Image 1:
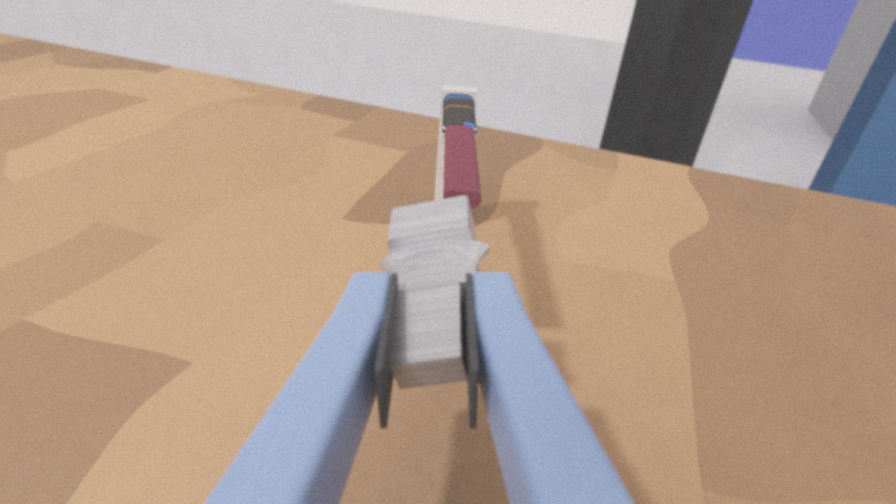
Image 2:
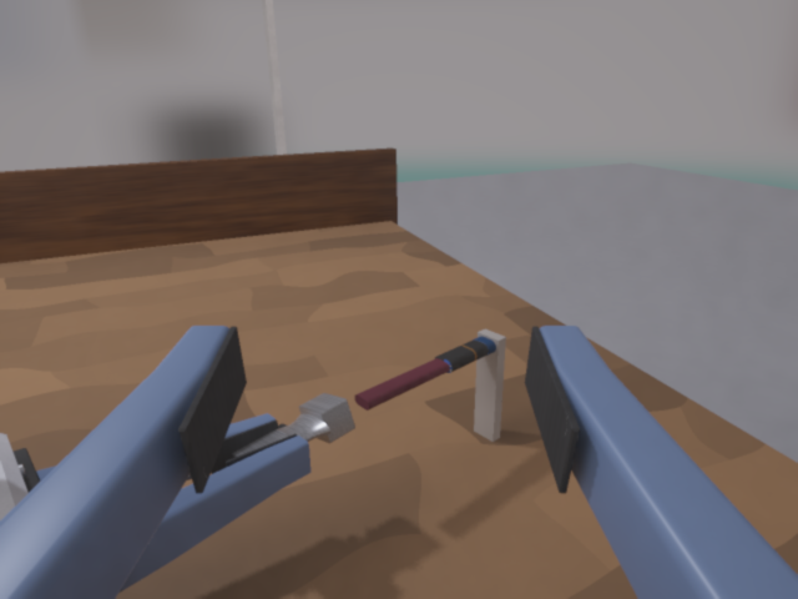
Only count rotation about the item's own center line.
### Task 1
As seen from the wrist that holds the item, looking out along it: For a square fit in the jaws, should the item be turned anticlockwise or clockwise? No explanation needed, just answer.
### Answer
clockwise
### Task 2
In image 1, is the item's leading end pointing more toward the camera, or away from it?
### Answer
away
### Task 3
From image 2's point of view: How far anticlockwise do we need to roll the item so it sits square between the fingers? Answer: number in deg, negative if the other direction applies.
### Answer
-12
